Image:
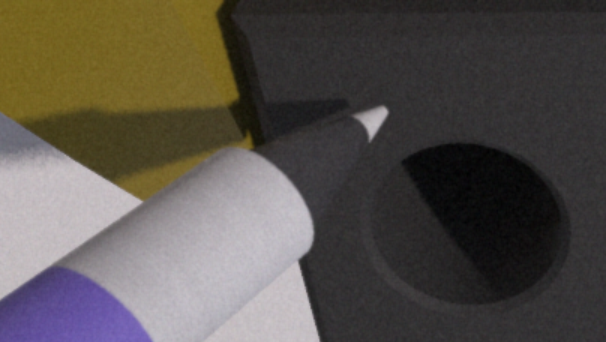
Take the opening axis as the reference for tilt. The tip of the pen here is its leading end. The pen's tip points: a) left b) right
b
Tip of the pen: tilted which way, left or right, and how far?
26° to the right
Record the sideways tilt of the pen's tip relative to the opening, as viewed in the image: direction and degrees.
Right, 26°
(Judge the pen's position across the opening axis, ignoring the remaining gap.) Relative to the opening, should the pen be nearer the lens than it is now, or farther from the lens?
Farther
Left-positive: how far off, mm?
7 mm
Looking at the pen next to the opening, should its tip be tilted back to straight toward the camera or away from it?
Its tip should be tilted back away from the camera.
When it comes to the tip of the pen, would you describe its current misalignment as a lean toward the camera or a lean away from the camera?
Toward
